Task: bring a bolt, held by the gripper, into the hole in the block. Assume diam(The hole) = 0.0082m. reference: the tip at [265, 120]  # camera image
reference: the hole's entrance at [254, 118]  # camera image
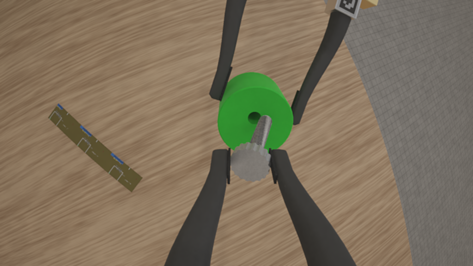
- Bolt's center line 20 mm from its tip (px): [259, 138]
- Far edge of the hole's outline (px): [256, 124]
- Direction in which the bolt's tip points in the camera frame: [0.26, -0.50, 0.82]
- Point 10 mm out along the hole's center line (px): [256, 124]
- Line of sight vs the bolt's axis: 29.5°
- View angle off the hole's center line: 22.8°
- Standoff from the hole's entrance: 1.9 mm
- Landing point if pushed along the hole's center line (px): [265, 119]
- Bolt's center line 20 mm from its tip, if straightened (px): [270, 135]
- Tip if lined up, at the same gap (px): [254, 119]
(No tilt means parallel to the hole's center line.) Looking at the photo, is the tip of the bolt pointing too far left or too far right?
It's pointing too far right.
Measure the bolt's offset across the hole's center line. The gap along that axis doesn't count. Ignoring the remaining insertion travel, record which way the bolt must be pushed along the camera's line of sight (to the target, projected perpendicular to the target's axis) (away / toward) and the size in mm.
Toward, 2.8 mm
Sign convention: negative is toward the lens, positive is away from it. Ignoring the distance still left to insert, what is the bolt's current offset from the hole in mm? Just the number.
2.8
